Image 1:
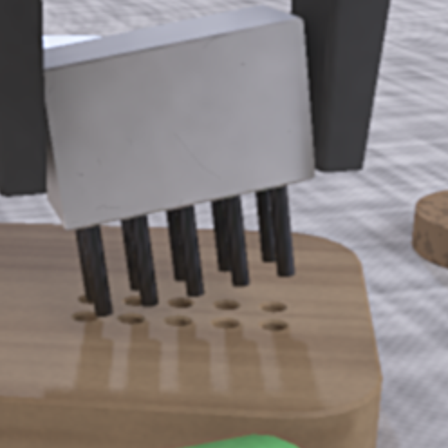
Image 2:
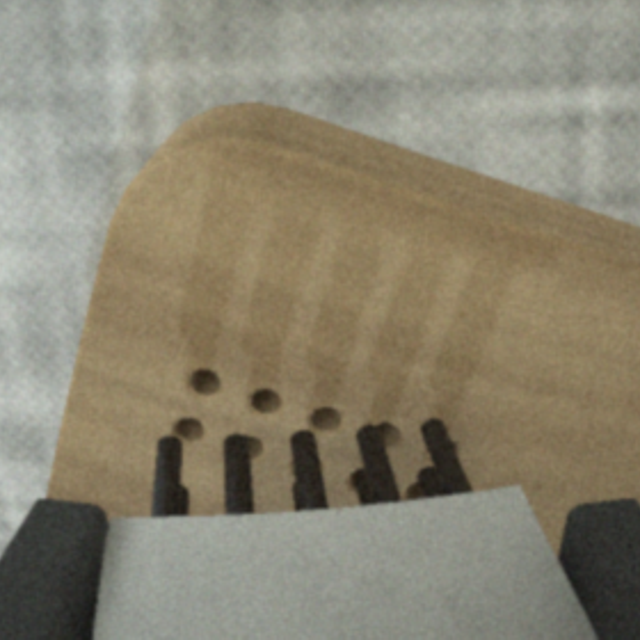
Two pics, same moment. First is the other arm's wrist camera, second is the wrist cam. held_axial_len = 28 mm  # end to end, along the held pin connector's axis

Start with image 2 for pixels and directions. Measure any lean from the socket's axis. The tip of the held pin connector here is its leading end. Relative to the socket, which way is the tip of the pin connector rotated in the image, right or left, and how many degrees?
Left, 7.8 degrees
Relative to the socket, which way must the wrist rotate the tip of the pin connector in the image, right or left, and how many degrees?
Right, 7.8 degrees
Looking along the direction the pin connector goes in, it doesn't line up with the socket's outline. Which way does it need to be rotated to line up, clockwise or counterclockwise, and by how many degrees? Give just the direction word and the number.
clockwise 19.3
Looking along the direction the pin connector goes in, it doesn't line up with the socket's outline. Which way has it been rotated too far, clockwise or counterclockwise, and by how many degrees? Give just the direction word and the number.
counterclockwise 19.3
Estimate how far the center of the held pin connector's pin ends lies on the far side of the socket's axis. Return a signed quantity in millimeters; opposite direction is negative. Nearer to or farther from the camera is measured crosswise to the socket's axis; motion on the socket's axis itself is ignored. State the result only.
-0.3
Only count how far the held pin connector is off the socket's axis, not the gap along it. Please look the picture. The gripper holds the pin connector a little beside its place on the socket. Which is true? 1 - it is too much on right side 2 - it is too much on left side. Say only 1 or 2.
2
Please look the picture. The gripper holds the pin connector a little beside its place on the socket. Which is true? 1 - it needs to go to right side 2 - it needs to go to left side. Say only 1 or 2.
1
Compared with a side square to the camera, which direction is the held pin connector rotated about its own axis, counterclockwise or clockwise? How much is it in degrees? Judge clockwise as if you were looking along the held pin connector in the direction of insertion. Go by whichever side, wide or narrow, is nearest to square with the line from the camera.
clockwise, 5.4°
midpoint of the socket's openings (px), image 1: [179, 311]
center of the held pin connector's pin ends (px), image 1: [189, 286]
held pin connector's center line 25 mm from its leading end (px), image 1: [161, 59]
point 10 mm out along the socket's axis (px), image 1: [181, 225]
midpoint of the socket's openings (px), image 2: [316, 444]
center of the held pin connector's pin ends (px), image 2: [303, 463]
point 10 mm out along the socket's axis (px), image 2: [313, 525]
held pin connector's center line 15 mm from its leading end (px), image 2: [327, 608]
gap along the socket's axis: 3.1 mm
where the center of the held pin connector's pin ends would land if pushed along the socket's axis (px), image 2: [304, 440]
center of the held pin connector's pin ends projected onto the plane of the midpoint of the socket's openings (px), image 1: [188, 312]
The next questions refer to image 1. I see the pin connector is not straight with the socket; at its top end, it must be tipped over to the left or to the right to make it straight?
It must be tipped to the right.
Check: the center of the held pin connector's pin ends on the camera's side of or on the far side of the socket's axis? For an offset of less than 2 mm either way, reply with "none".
none
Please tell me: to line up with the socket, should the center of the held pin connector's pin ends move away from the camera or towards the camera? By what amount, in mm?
away, 0.1 mm
